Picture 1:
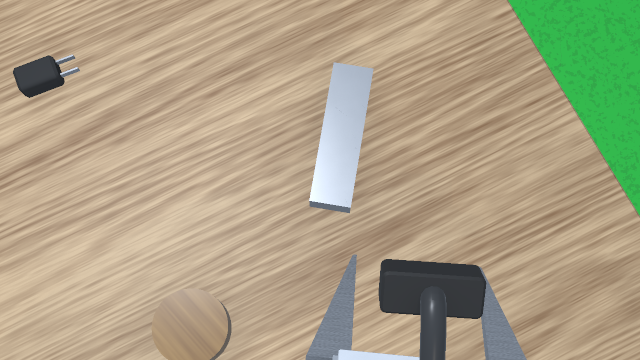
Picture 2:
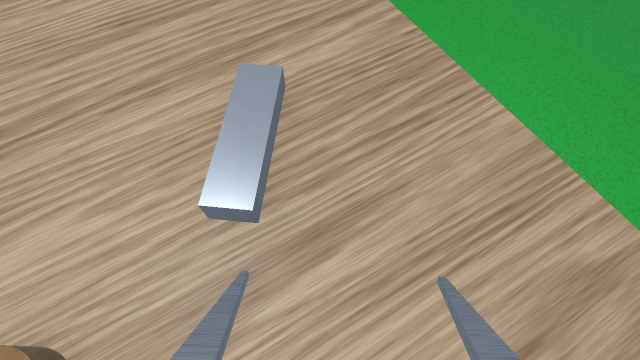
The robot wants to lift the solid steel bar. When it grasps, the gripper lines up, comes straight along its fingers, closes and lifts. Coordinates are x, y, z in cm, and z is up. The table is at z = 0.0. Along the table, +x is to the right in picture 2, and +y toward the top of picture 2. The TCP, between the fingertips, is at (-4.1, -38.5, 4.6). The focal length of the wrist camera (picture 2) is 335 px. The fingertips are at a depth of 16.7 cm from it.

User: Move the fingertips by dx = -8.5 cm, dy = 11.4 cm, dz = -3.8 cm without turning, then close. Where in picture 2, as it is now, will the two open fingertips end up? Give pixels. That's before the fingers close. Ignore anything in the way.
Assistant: (161, 132) and (284, 135)

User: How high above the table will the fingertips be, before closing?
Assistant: 0.8 cm

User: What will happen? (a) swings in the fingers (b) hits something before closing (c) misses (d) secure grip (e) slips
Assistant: d

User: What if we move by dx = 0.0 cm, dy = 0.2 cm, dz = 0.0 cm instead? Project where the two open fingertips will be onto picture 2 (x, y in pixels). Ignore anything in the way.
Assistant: (249, 269) and (436, 274)
